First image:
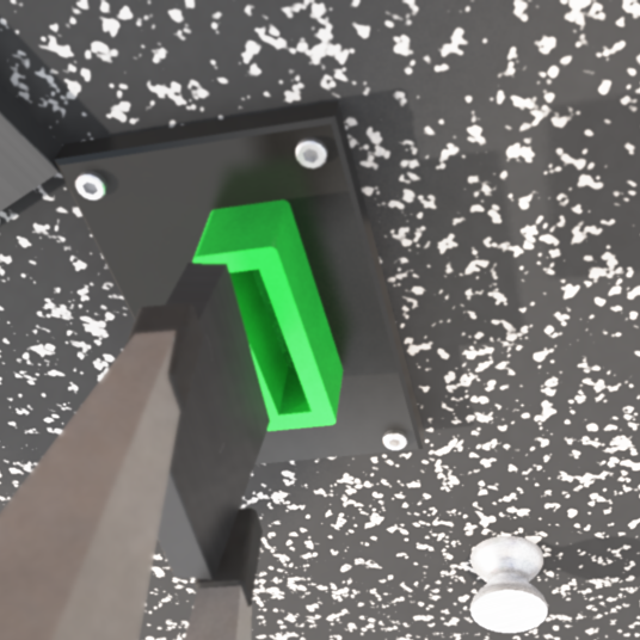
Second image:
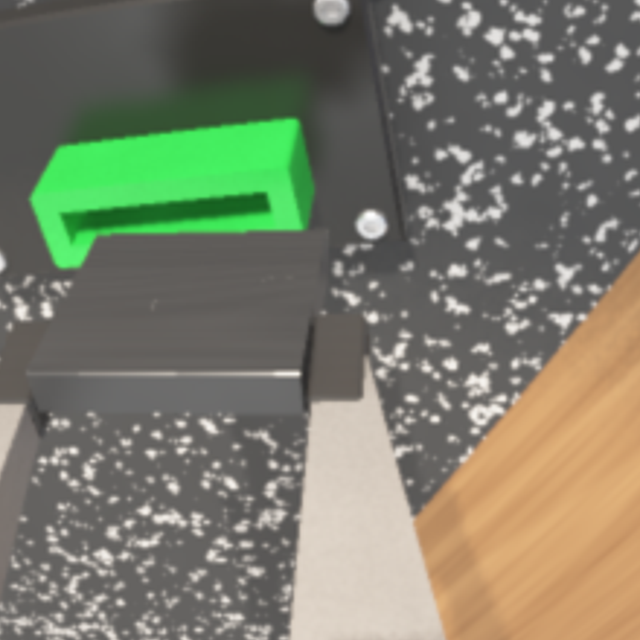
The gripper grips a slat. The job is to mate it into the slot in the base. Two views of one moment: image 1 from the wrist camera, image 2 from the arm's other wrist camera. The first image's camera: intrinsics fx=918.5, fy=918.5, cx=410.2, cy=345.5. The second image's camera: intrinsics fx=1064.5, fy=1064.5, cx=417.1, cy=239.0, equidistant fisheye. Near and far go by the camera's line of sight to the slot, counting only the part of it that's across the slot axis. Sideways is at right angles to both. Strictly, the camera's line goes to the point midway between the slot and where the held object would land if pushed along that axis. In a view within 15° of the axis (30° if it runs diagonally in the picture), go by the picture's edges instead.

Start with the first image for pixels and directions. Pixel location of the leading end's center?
(232, 346)

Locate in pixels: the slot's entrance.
(269, 347)

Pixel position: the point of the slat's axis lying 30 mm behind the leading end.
(174, 479)

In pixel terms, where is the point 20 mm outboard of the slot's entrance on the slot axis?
(251, 423)

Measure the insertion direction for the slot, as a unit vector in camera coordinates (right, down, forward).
[0.05, -0.66, 0.75]

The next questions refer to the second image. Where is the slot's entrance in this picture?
(164, 219)

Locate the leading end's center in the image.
(211, 249)

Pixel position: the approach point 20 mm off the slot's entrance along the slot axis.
(136, 297)

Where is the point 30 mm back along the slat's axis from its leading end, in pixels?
(170, 369)

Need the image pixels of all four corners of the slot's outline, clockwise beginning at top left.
(58, 213), (266, 191), (275, 227), (71, 246)

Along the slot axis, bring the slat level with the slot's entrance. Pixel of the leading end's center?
(224, 206)

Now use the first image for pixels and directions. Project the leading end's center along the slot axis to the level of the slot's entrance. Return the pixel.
(244, 304)

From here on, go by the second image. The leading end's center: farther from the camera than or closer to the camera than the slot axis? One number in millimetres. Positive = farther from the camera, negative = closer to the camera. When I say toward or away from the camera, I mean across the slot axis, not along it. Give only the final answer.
-7

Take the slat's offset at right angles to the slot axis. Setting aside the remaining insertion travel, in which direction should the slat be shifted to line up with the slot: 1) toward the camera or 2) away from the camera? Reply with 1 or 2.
2

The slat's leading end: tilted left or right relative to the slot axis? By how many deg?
Right, 2°

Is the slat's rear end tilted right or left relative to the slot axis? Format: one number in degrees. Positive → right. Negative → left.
-2

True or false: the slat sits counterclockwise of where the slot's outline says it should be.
False.

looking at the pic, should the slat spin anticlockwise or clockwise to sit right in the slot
anticlockwise

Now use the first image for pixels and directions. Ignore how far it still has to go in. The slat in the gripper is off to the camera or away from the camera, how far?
To the camera, 9 mm.
